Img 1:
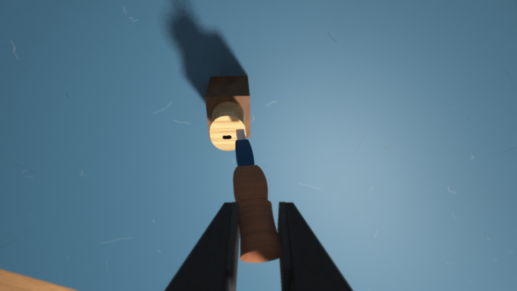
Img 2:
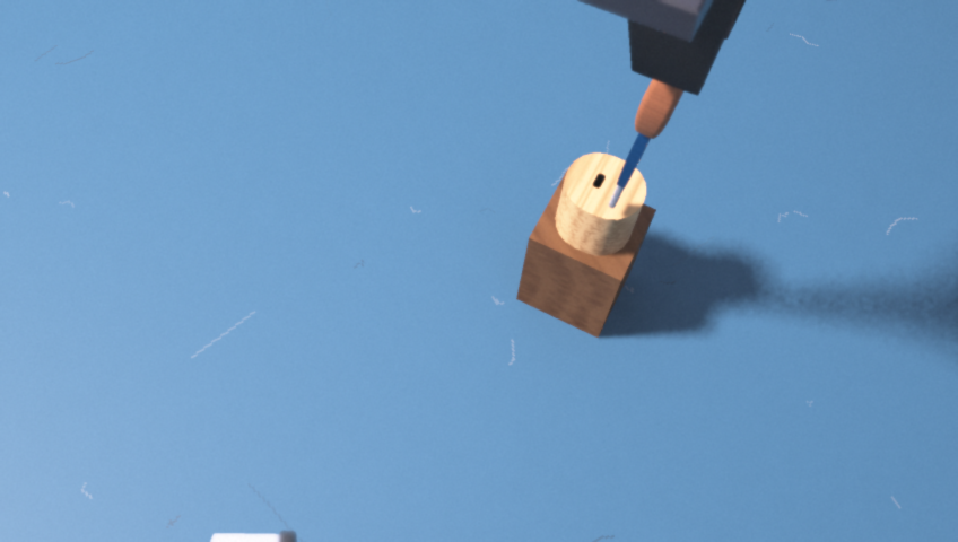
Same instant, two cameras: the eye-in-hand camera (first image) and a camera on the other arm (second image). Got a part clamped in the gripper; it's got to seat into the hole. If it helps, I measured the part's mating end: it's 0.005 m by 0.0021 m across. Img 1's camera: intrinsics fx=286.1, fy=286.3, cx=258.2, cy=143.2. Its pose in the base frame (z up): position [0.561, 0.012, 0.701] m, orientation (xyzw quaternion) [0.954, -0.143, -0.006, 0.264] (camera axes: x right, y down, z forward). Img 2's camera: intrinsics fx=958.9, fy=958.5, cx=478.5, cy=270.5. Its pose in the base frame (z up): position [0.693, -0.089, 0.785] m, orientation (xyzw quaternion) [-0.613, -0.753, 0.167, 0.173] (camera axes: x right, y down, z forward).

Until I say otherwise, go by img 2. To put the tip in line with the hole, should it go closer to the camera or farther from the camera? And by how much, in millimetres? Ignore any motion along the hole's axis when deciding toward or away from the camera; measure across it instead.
9.3 mm farther
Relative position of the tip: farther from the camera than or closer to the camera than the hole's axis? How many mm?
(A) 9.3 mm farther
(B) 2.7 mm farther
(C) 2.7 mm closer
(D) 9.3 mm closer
D
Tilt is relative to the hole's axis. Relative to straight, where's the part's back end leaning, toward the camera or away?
It's leaning toward the camera.
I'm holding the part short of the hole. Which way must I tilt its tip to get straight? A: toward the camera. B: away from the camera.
A
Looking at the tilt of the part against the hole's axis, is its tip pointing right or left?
left
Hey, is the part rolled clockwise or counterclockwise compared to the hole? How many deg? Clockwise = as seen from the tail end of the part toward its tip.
0°
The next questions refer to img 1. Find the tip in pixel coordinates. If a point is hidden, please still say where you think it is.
(239, 130)
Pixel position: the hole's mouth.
(227, 137)
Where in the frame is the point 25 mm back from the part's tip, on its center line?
(243, 150)
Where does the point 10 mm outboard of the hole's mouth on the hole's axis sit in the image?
(226, 145)
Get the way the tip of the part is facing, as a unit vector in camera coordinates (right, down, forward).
[-0.13, -0.45, 0.88]
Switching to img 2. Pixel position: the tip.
(613, 201)
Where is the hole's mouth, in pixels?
(599, 180)
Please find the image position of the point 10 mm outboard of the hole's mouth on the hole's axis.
(604, 162)
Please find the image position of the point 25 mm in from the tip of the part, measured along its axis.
(633, 159)
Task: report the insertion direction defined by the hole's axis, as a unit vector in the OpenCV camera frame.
[-0.06, 0.46, 0.88]
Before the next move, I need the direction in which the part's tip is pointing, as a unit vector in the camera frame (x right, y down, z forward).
[-0.08, 0.38, 0.92]
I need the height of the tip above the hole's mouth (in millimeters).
5.5
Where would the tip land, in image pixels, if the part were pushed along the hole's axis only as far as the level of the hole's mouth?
(610, 211)
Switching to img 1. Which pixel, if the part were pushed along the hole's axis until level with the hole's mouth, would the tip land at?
(239, 126)
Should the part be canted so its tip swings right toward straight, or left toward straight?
Right
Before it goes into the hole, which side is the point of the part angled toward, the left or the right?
It's angled toward the left.
